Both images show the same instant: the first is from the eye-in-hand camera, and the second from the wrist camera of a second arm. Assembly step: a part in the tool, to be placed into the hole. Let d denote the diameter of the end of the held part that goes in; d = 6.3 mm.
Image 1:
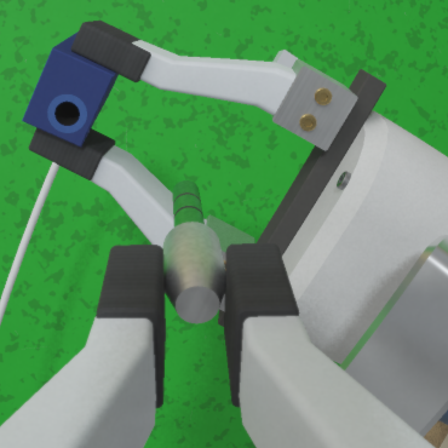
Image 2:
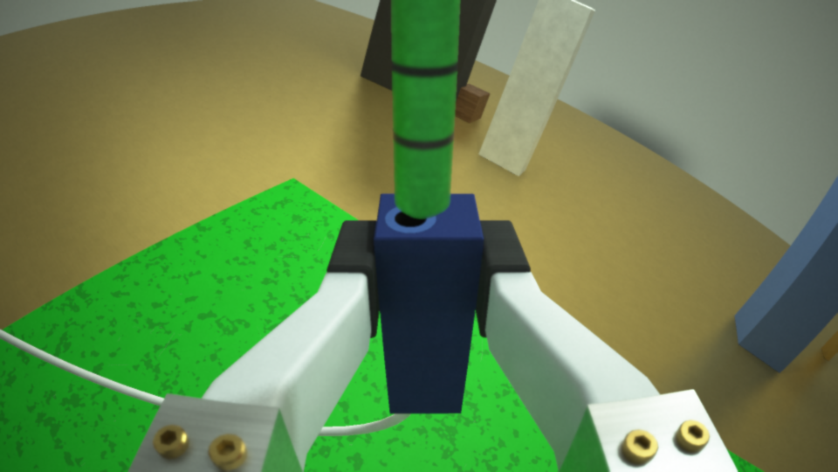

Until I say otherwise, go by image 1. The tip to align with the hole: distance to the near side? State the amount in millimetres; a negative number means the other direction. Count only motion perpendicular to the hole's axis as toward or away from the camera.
2.8

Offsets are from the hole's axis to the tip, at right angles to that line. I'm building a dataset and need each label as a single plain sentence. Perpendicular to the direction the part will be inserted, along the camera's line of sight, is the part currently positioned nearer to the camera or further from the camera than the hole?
It is positioned further from the camera.

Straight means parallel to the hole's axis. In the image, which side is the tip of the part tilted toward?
Left

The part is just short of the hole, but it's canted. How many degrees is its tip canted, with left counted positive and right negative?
+2°
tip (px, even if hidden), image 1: [185, 191]
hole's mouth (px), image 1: [67, 113]
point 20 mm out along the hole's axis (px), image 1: [52, 133]
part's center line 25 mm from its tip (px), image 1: [190, 236]
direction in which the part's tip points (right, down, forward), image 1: [-0.03, -0.46, 0.89]
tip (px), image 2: [422, 207]
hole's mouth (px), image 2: [410, 218]
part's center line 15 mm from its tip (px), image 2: [424, 82]
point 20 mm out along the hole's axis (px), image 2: [409, 131]
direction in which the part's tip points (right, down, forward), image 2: [-0.01, 0.79, 0.61]
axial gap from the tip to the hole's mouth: 24.6 mm
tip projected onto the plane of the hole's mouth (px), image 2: [421, 344]
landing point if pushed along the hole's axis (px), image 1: [184, 159]
